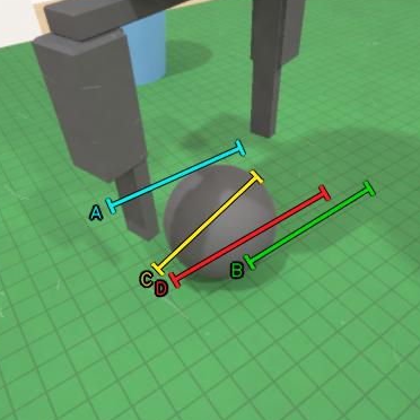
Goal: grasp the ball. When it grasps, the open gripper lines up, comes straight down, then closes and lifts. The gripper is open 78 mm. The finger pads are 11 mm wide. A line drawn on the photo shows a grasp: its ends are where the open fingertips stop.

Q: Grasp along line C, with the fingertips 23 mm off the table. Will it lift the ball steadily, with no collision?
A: Yes.
